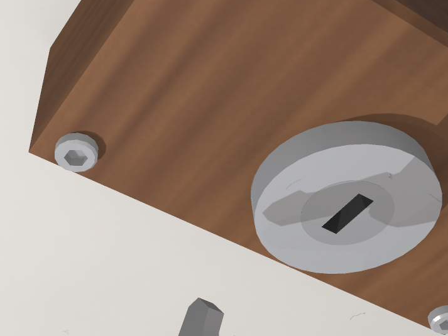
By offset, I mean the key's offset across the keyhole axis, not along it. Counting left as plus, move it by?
-22.7 mm
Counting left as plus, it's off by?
22.7 mm
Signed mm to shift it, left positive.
-22.7 mm
